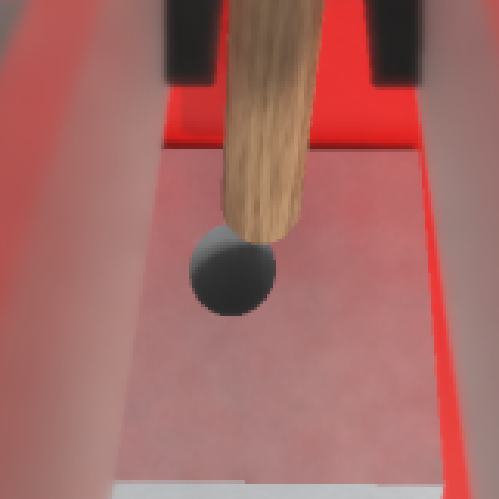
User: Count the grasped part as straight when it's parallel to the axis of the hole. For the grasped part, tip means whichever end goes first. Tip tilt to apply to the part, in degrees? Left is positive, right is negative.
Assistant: -3°
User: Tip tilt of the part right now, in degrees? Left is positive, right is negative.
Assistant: +3°
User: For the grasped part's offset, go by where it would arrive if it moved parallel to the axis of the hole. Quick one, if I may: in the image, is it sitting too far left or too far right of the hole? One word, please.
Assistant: right
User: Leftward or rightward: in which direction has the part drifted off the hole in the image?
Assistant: Rightward
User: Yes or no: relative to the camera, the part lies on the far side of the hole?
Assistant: Yes
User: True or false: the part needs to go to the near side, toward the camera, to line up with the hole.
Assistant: True
